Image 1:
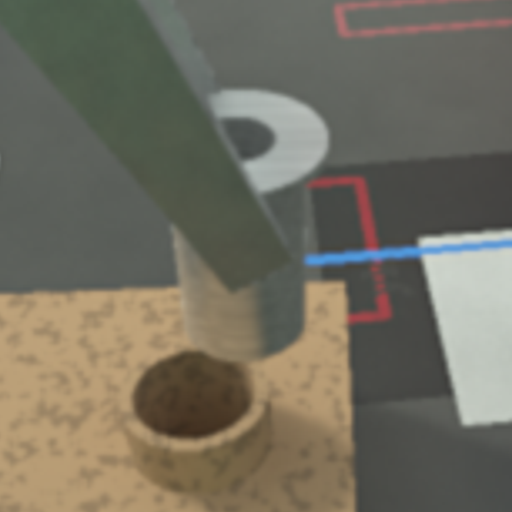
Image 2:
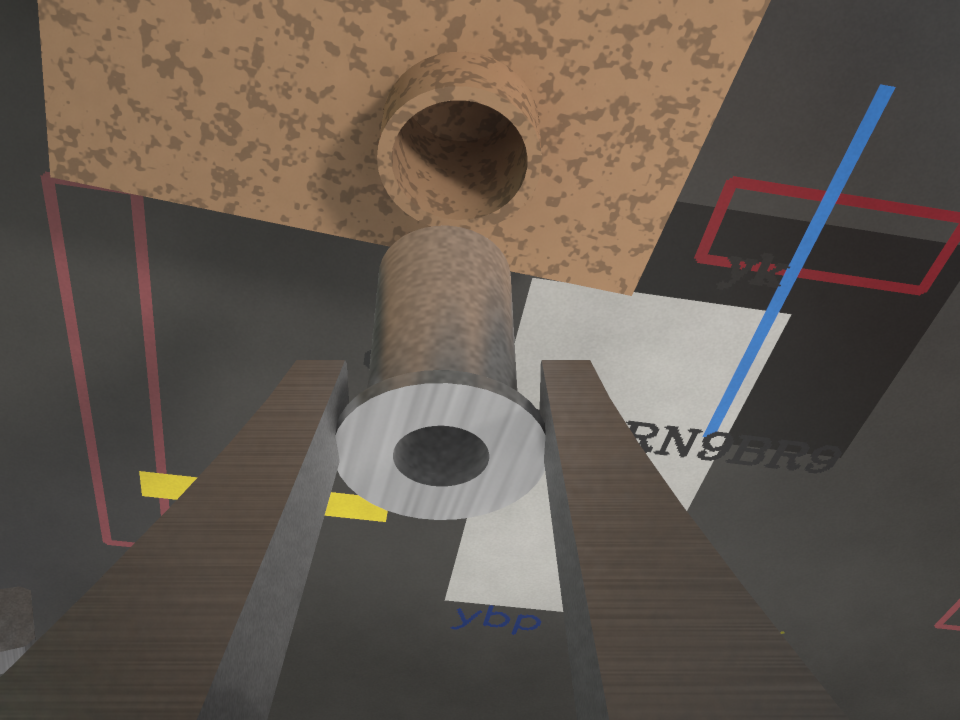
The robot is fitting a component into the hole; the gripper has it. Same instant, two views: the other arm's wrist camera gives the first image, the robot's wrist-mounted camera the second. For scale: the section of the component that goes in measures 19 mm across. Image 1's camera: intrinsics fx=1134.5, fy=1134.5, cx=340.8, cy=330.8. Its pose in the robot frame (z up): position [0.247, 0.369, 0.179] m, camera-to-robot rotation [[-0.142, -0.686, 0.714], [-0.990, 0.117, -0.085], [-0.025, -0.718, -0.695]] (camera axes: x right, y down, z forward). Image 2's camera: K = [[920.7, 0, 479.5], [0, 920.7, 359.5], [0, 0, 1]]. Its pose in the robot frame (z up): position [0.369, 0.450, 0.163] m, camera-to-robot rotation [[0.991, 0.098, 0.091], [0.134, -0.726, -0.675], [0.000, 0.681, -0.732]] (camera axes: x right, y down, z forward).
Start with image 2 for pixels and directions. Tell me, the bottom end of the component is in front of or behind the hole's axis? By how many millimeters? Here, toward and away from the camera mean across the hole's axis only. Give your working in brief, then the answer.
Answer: Image 2: tip at [444, 278], hole at [459, 163]
Image 1: tip at [245, 319], hole at [194, 392]
Let g be the gap along the axis, d the offset away from image 2's camera, and s the offset to the right in image 2
s ≈ -1.5 mm
In image 2 it looks 16.4 mm out along the axis: 0.51 g + 0.86 d + 0.01 s = 16.4
In image 1 it looks 9.9 mm out along the axis: 0.69 g + 0.01 d + 0.72 s = 9.9
Solving: g = 15.8 mm, d = 9.7 mm
So: behind, 9.7 mm

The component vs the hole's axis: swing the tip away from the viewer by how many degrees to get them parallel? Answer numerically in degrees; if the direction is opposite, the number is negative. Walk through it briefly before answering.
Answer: If it were straight, the component would be seen about 38° from end-on
It's seen about 40° from end-on
Its tail end leans 40 - 38 = 2° away from the viewer, so its tip points toward the viewer
So: +2

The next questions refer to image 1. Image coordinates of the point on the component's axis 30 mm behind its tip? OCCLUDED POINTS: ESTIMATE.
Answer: [234, 156]

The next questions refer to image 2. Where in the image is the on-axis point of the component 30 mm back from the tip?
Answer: [441, 439]

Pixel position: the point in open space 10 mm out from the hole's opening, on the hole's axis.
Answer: [458, 200]

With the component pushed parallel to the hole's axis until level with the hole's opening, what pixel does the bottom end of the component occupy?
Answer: [447, 216]

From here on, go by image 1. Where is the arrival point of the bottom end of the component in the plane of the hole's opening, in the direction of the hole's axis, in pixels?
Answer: [253, 388]

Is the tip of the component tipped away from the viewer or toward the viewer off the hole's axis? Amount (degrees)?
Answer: toward, 1°

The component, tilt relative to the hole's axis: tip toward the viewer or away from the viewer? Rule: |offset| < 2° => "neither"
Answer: neither
